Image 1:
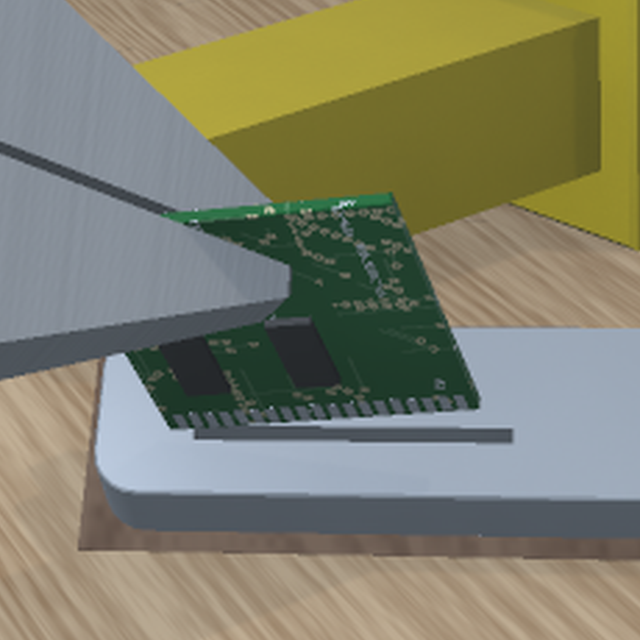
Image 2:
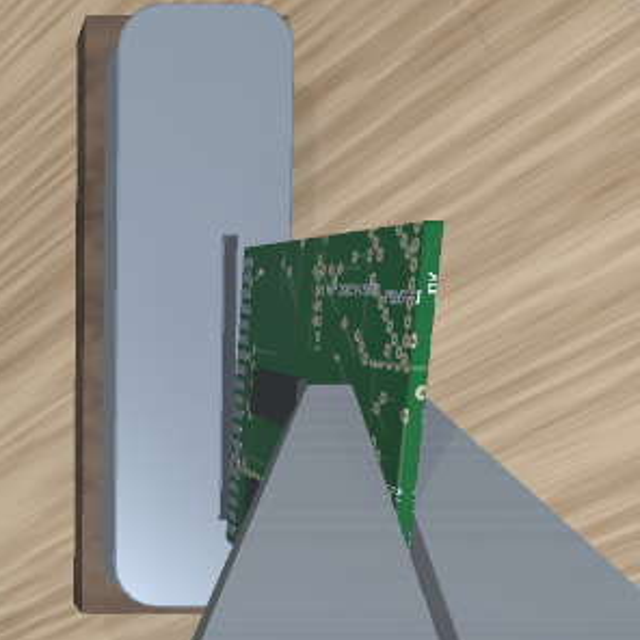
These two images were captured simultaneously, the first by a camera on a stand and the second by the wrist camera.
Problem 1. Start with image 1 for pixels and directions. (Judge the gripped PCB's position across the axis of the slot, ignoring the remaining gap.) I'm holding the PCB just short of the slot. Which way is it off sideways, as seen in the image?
Left.
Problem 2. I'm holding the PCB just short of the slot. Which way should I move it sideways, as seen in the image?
Right.
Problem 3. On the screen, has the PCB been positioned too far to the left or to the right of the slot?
It has been positioned too far to the left.
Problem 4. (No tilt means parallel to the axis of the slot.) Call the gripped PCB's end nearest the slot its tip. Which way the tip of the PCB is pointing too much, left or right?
It points too much to the right.
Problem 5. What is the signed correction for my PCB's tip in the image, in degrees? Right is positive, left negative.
-9°
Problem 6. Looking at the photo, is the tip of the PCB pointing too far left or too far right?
It's pointing too far right.
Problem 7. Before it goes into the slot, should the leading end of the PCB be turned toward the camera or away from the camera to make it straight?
away
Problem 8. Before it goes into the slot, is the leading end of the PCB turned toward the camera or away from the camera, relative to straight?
toward
